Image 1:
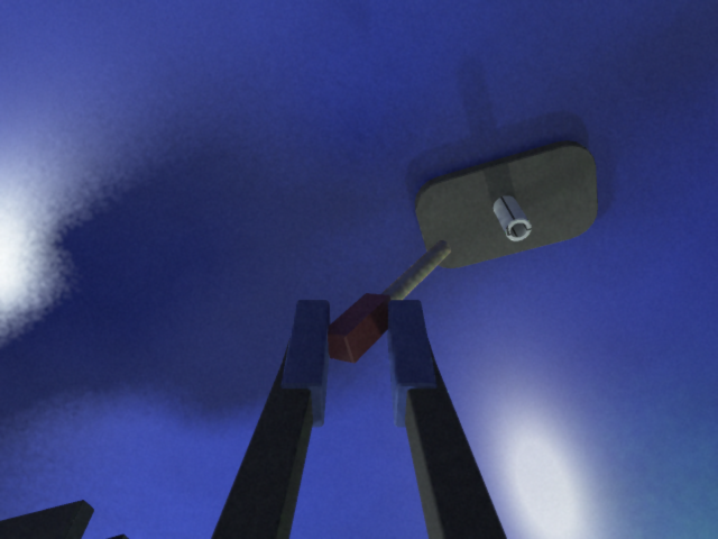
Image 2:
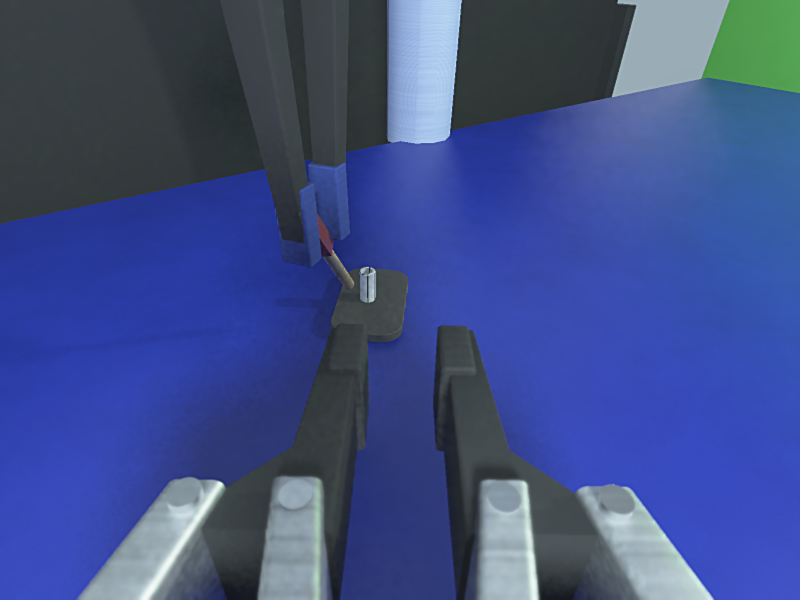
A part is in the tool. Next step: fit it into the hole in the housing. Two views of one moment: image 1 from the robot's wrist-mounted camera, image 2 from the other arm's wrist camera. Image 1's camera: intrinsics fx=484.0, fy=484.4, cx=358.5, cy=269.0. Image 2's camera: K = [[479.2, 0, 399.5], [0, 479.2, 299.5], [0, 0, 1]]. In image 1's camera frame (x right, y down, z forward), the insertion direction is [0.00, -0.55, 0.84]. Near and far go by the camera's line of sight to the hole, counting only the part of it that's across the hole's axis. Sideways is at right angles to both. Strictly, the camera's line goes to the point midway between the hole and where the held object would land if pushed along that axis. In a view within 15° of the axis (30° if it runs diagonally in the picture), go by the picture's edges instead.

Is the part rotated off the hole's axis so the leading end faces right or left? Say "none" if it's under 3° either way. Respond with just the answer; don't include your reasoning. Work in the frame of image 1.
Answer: right
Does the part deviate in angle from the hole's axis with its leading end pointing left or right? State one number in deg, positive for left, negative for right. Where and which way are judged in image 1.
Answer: -31
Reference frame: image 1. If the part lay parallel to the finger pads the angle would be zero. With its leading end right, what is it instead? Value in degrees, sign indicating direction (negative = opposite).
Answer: 35
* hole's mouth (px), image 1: [518, 230]
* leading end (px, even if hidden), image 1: [444, 246]
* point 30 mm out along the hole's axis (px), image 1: [545, 277]
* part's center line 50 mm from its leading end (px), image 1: [364, 322]
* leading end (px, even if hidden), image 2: [349, 284]
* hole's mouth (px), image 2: [367, 270]
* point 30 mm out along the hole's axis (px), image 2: [367, 224]
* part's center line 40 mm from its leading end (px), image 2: [324, 249]
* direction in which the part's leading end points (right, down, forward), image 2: [0.19, 0.38, 0.91]
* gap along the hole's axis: 7 mm
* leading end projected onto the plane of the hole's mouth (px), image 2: [349, 296]
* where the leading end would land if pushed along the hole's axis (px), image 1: [441, 236]
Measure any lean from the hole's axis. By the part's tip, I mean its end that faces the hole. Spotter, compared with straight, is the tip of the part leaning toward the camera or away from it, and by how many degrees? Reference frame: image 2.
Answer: Away from the camera, 32°
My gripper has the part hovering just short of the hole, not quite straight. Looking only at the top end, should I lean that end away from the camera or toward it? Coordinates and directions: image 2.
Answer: Away from the camera.
